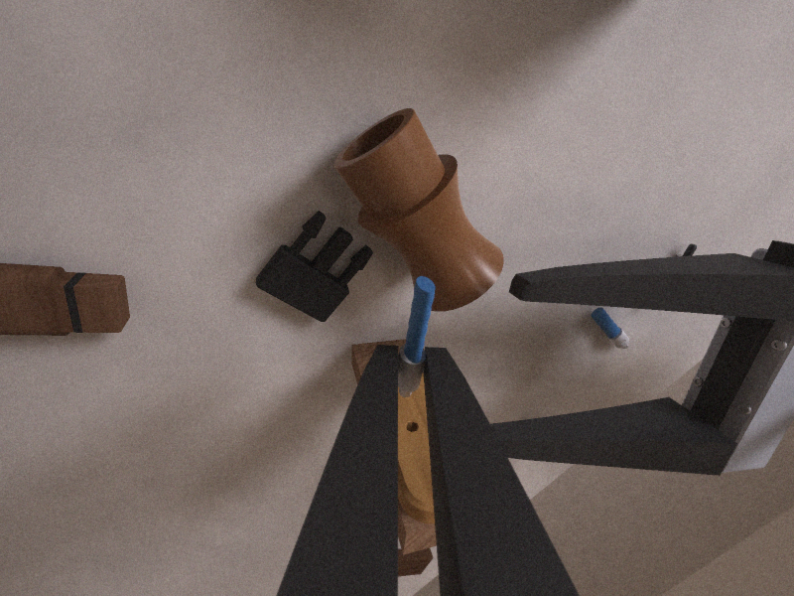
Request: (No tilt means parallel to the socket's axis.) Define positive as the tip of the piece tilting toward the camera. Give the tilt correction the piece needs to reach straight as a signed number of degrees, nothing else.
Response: 6

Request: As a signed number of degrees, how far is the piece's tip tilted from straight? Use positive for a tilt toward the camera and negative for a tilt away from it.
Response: -6°

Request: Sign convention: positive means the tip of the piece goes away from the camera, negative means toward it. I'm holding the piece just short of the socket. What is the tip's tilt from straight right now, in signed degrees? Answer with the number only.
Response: 6

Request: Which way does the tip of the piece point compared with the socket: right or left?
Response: Left

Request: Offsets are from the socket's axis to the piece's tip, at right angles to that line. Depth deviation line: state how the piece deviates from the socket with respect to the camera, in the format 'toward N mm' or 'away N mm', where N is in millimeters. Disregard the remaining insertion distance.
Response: away 1.4 mm

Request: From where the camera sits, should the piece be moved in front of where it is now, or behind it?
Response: in front

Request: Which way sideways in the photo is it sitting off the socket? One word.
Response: left
